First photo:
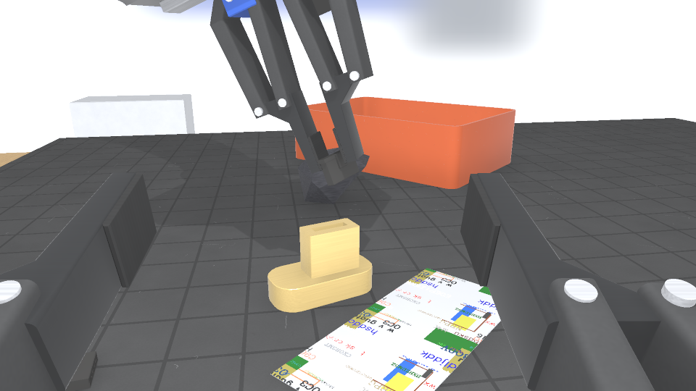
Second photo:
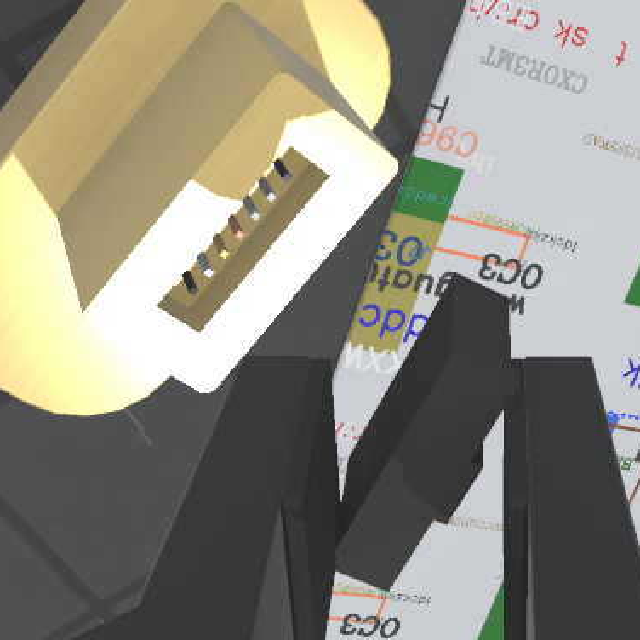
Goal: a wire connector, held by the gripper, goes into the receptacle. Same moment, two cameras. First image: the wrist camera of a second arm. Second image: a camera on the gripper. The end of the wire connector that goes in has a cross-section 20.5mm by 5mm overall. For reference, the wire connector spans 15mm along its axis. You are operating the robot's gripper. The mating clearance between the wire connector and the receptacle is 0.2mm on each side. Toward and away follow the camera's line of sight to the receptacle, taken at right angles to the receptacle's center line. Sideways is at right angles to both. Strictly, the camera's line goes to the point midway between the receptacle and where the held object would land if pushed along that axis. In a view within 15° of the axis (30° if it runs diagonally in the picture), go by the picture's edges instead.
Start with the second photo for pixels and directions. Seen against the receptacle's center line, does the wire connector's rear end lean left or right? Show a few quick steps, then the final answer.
Leading end at (426, 378)
10 mm back along its center line: (421, 443)
If it were straight, that would be at (464, 437)
The difference has a component of 40.6 px left
At about 12.65 px/mm, that's 40.6 / 12.65 = 3.2 mm
Its rear end leans asin(3.2 / 10) = 19° that way, so its leading end points right
=> Left
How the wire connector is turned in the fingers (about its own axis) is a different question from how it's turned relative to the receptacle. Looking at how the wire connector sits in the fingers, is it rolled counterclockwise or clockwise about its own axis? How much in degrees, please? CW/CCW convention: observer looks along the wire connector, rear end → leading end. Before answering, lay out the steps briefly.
Across its leading end, its midline runs from (399, 366) to (452, 390)
Square in the fingers, that would run from (396, 378) to (455, 378)
So it's rolled about 28° clockwise
=> Clockwise, 28 deg
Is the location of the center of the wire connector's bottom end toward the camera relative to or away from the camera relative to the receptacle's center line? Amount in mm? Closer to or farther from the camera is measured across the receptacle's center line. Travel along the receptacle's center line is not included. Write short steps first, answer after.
The second photo: leading end at (426, 378), receptacle at (243, 241)
The first photo: leading end at (344, 178), receptacle at (329, 226)
Let g be the gap along the axis, d the offset away from the second photo's camera, and s the offset to the right in the second photo
s ≈ 8.1 mm
In the second photo it looks 17.0 mm out along the axis: 0.43 g + 0.9 d - 0.06 s = 17.0
In the first photo it looks 26.2 mm out along the axis: 0.93 g - 0.36 d + 0.03 s = 26.2
Solving: g = 29.9 mm, d = 5.1 mm
=> Away, 5.1 mm
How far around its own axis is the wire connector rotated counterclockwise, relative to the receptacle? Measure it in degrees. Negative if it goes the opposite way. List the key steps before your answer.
Across its leading end, its midline runs from (399, 366) to (452, 390)
Matched to the receptacle, that would run from (404, 360) to (447, 396)
So it's rolled about 16° counterclockwise
=> +16
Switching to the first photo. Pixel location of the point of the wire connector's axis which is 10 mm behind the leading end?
(337, 161)
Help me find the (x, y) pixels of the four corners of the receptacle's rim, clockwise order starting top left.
(311, 228), (343, 222), (347, 225), (315, 231)
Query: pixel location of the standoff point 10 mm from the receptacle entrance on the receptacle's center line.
(329, 210)
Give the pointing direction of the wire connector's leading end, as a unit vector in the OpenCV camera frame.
[0.34, 0.92, 0.20]
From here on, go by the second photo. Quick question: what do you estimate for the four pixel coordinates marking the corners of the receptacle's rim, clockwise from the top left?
(288, 144), (330, 175), (199, 333), (155, 306)
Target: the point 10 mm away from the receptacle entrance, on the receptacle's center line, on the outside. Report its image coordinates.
(264, 283)
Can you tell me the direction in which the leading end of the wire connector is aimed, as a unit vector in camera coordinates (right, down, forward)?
[-0.01, -0.54, 0.84]
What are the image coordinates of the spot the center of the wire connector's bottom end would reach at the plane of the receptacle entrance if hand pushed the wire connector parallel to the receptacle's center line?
(336, 240)
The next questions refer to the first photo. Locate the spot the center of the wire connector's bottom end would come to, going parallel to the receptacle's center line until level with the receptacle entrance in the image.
(344, 229)
